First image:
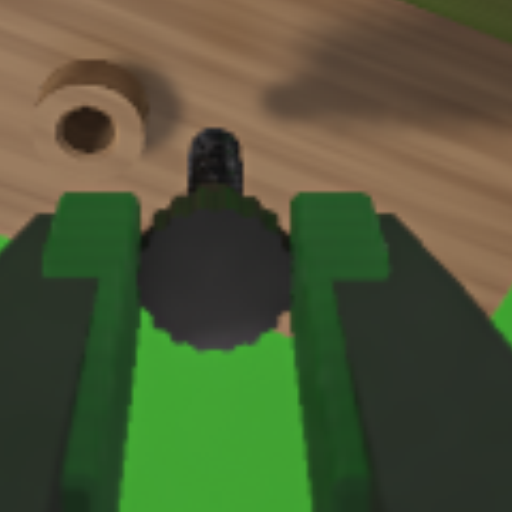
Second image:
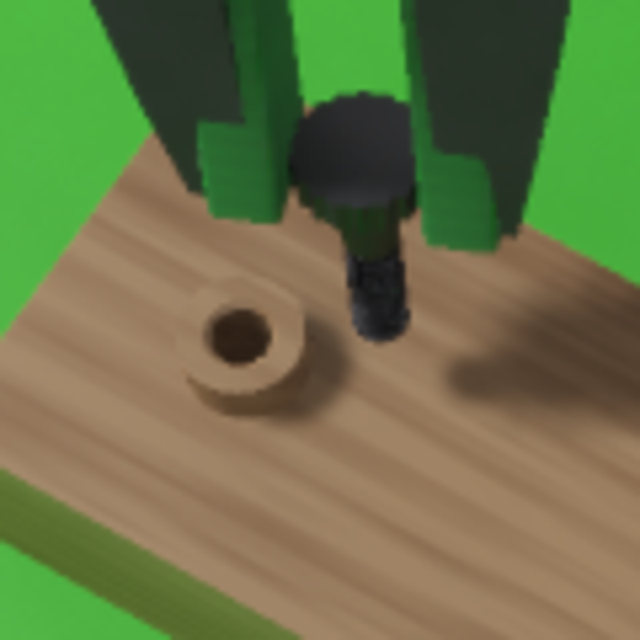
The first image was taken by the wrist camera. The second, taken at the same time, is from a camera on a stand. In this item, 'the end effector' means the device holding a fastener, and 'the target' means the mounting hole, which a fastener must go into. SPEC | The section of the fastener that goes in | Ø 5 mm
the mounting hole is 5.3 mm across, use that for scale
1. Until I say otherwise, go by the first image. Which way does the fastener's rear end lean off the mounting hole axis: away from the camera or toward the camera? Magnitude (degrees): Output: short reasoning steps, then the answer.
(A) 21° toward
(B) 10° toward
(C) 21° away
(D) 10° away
If it were straight, the fastener would be seen about 34° from end-on
It's seen about 24° from end-on
Its rear end leans 34 - 24 = 10° toward the camera, so its leading end points away from the camera
So: B

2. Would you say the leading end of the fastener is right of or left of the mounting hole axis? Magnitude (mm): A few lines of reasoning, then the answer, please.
Leading end at [215, 150], mounting hole at [87, 133]
Gap along the axis ≈ 4.1 mm
Pushed straight in, it lands at [216, 126]
Its miss has a component of 126.4 px right
Scale that way ≈ 10.26 px/mm
Offset = 126.4 / 10.26 = 12.3 mm
So: right, 12.3 mm

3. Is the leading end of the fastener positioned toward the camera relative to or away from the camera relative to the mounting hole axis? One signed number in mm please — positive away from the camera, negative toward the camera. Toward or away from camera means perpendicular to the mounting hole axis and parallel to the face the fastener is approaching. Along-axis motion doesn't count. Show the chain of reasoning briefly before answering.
The first image: leading end at [215, 150], mounting hole at [87, 133]
The second image: leading end at [381, 320], mounting hole at [240, 334]
Let g be the gap along the axis, d the offset away from the first image's camera, and s the offset to the right in the first image
s ≈ 12.3 mm
In the first image it looks -1.0 mm out along the axis: 0.56 g + 0.83 d - 0.08 s = -1.0
In the second image it looks -2.5 mm out along the axis: 0.46 g - 0.72 d - 0.52 s = -2.5
Solving: g = 4.1 mm, d = -2.8 mm
So: -2.8

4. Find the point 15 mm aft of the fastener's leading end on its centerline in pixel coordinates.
[215, 226]

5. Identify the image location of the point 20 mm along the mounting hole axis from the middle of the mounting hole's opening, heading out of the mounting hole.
[56, 267]

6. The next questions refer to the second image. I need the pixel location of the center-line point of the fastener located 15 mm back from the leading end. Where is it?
[368, 213]

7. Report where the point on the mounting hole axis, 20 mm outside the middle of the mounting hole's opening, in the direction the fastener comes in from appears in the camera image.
[203, 225]

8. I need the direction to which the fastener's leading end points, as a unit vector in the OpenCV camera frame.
[-0.03, 0.48, 0.88]

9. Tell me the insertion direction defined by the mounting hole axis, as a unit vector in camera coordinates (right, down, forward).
[0.02, 0.33, 0.94]

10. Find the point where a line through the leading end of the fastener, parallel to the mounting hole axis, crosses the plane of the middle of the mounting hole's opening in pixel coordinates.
[387, 342]
